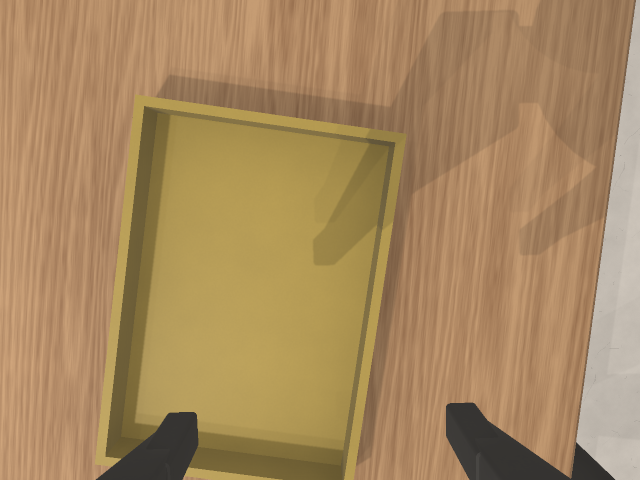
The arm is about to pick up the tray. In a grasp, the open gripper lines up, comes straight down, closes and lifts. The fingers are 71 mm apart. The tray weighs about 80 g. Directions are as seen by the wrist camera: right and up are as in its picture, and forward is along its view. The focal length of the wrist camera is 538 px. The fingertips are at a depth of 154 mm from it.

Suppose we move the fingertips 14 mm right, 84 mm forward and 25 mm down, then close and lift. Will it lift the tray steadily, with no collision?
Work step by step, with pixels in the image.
Open fingertips: [272, 418] and [432, 413]
Their height above the table: 11 mm
Way in: clear.
The fingers overlap it by 11 mm from their tips.
Width at the pads: 5 mm
Once gripped, the pads press on it head-on.
Weight: about 80 g
Center of mass: [251, 296], 70 mm horizontally from the middle of where it's gripped
The pads can hold that.
Answer: Yes

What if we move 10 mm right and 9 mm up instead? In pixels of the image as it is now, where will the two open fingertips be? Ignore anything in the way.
[233, 398] and [480, 390]

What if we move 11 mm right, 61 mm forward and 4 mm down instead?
[260, 386] and [437, 380]

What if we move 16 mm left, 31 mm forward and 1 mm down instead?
[171, 401] and [377, 394]

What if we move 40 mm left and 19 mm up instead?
[59, 364] and [307, 356]

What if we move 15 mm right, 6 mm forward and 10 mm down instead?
[253, 457] and [491, 449]

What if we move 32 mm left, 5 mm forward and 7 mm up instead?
[94, 399] and [334, 391]

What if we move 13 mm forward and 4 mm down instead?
[207, 427] and [435, 420]
